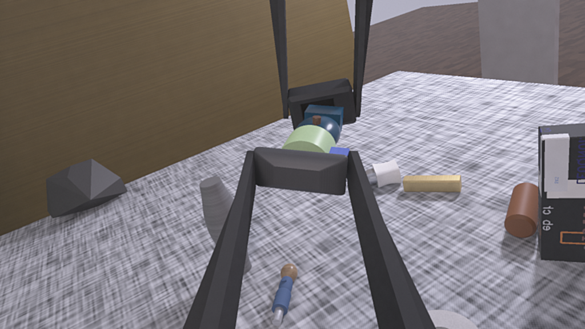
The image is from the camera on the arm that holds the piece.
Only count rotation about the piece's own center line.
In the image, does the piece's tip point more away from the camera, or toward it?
away

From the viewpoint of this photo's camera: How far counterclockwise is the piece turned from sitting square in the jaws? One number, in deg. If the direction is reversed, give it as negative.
0

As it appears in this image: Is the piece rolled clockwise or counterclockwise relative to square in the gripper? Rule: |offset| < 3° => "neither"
neither
